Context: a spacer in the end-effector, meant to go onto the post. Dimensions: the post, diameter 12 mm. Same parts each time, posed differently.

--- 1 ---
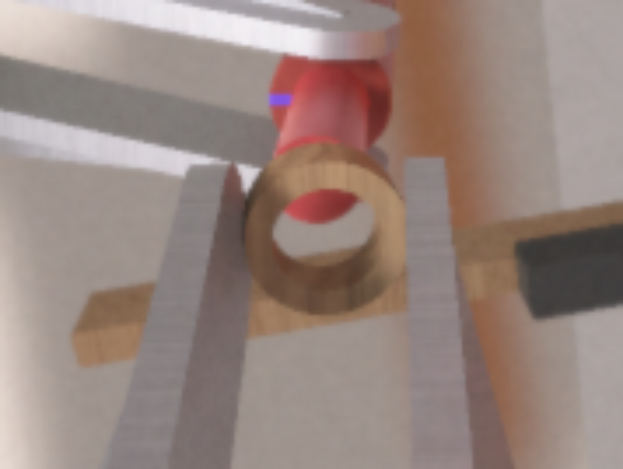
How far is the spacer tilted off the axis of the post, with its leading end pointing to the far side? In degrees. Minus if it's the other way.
2

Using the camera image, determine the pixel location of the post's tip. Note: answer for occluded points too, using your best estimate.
x=315, y=180

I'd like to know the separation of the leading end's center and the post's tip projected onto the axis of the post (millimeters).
12.0

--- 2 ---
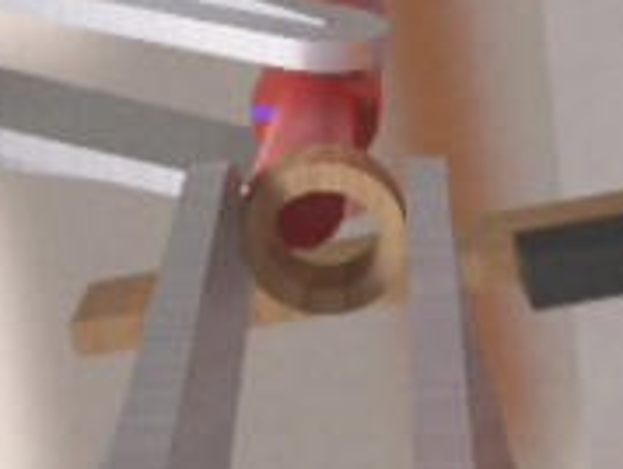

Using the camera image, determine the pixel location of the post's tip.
x=295, y=205

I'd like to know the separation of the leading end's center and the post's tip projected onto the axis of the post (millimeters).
2.3

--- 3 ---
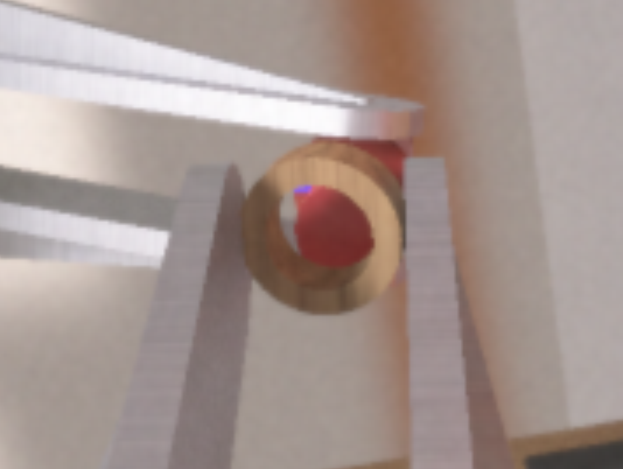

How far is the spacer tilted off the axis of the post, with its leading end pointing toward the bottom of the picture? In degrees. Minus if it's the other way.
-9

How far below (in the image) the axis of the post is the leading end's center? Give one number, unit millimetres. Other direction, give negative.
-3.1

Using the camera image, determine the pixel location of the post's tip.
x=342, y=230

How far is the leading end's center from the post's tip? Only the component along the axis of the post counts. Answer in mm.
Hard to tell when looking along the axis: roughly 1 to 15 mm. A look from the side would settle it.

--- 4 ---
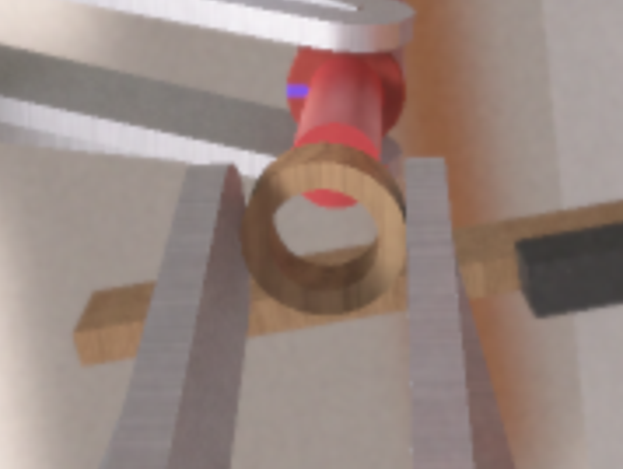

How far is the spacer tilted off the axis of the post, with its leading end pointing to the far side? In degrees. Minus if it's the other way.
0

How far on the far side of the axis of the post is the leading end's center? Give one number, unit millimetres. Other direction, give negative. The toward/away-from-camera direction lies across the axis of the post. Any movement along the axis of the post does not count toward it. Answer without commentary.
0.0

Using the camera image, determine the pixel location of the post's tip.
x=334, y=166

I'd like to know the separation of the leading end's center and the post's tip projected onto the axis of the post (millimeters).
17.7

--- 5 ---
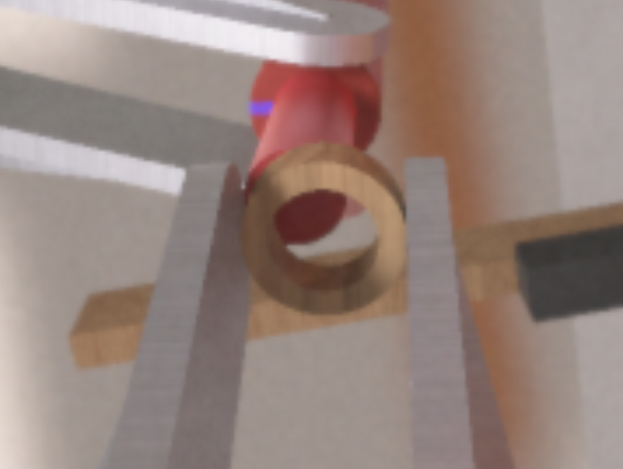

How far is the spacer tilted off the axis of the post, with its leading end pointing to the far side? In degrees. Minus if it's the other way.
0

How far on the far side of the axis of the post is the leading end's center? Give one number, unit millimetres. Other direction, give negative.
1.5

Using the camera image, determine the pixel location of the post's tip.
x=295, y=198

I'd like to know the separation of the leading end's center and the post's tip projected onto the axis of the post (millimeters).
0.1

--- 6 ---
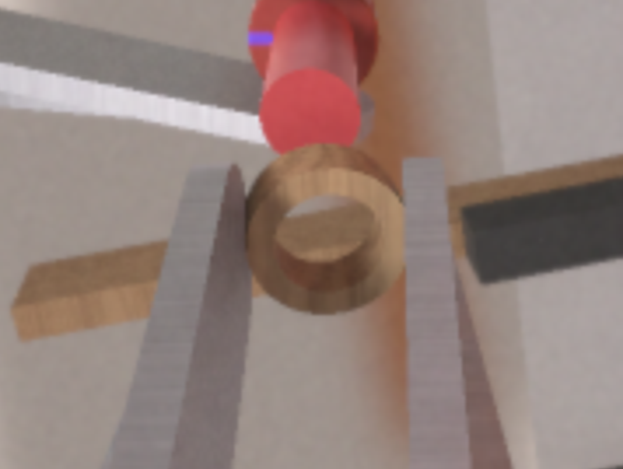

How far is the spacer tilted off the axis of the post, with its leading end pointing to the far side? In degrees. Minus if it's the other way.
-3

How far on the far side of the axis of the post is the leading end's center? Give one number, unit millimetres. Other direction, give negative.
9.7

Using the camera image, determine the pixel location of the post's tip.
x=310, y=117

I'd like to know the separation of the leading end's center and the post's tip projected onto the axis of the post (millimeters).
6.7
